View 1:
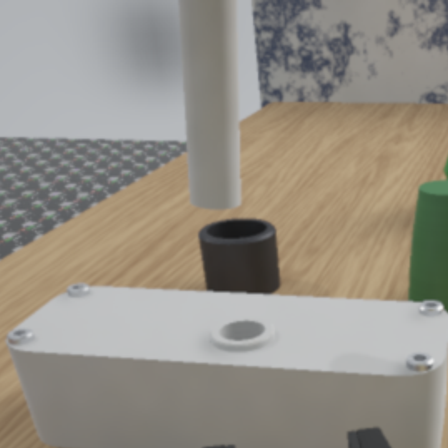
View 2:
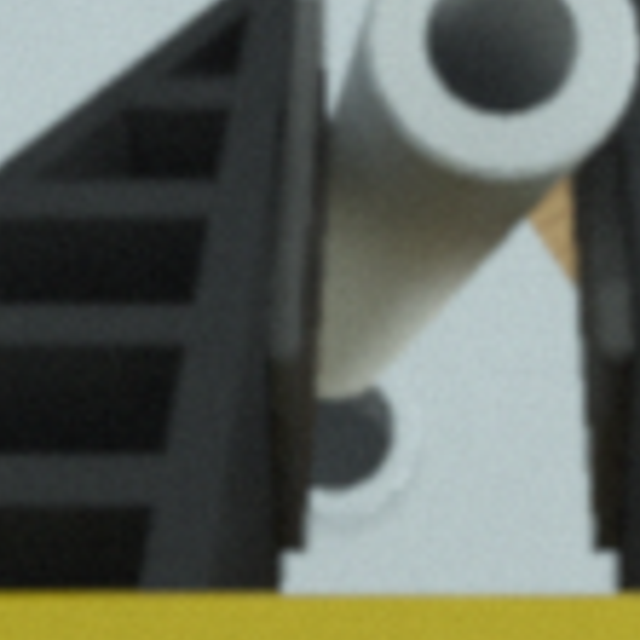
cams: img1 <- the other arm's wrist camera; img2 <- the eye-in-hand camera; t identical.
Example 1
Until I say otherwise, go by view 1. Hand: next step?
Tilt the held pipe's rear end 6° to the left, pivoting on its leading end. Shift the held pipe 2.3 mm to the right and 3.3 mm nearer to the camera. Then push it straight in.
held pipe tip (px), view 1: [215, 202]
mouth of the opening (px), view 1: [242, 330]
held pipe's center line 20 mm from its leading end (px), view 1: [211, 102]
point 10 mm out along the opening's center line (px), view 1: [237, 291]
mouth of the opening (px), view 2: [334, 429]
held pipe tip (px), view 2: [332, 327]
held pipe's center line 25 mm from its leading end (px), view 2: [355, 288]
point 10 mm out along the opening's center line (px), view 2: [333, 413]
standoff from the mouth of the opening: 29.8 mm
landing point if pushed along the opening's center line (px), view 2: [334, 385]
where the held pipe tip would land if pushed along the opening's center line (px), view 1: [231, 325]
